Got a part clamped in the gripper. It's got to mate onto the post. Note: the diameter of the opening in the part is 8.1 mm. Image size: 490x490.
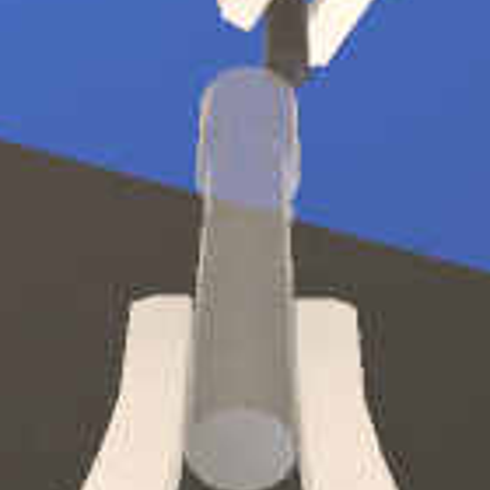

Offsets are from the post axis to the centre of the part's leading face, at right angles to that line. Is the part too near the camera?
No

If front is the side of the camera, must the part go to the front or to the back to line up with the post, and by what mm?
To the front, 1.7 mm.

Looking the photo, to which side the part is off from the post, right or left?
Left

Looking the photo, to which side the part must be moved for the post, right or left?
Right

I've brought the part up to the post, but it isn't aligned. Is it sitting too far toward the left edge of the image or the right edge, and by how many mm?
The left edge, 6.4 mm

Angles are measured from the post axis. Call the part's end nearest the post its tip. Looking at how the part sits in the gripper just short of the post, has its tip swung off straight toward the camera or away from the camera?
Its tip has swung 8° away from the camera.
